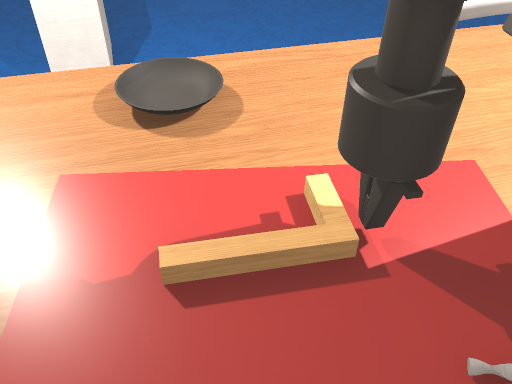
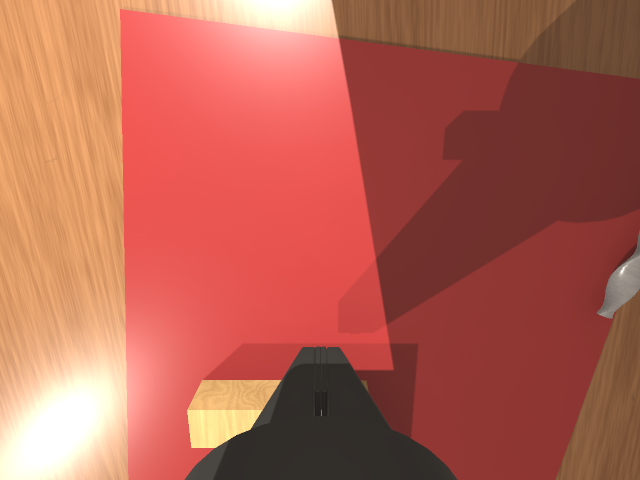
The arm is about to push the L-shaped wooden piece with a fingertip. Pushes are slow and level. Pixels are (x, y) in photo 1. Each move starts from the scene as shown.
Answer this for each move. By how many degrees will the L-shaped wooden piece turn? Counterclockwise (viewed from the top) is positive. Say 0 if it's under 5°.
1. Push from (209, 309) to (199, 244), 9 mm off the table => -21
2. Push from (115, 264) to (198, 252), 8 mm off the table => 0
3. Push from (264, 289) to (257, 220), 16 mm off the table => -25
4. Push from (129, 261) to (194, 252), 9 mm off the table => 0
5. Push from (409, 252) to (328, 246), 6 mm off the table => 0
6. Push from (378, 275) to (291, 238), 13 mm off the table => 12
